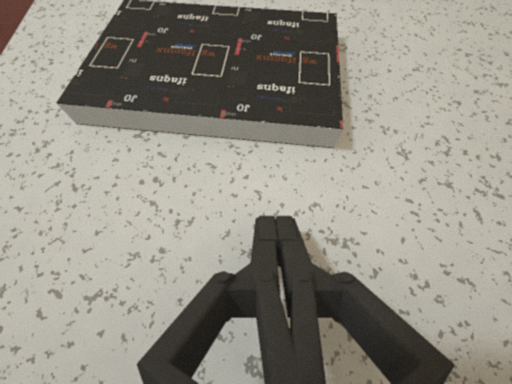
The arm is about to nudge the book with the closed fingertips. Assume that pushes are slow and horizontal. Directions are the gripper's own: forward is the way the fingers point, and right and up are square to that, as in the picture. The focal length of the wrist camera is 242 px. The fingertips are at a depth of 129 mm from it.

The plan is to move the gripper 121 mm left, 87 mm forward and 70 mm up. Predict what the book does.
It slides, and turns clockwise by about 20° (seen from above).

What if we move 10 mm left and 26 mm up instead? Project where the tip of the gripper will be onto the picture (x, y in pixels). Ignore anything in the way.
(256, 185)

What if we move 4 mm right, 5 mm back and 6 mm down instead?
(282, 243)
